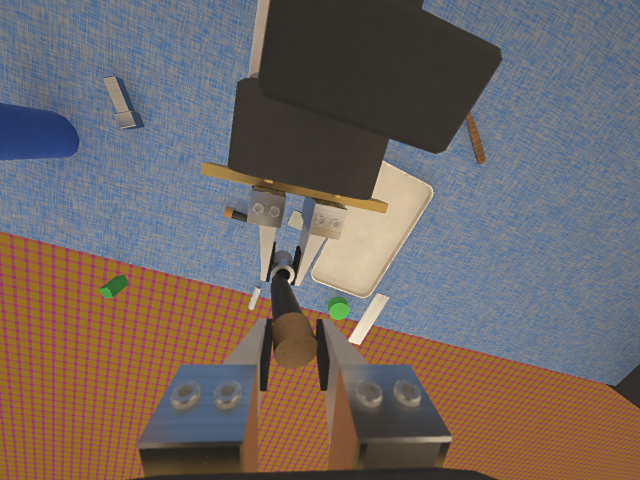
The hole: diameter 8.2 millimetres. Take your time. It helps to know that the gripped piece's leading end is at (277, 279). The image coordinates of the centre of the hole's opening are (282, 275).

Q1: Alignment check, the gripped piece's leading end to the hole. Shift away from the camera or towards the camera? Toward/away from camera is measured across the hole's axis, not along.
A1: towards

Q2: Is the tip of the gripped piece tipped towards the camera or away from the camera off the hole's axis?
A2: towards

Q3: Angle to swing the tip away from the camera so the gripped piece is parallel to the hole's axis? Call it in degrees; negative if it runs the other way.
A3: 4

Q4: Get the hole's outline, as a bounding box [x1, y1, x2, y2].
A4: [275, 269, 289, 281]

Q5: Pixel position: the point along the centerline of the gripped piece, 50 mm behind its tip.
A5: (294, 344)

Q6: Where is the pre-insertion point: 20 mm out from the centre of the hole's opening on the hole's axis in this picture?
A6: (283, 293)

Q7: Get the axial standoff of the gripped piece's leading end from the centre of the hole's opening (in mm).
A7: 1 mm

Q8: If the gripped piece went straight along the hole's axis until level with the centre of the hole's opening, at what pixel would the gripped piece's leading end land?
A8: (277, 278)

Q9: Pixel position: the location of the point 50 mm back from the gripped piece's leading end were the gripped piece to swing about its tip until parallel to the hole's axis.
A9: (277, 339)
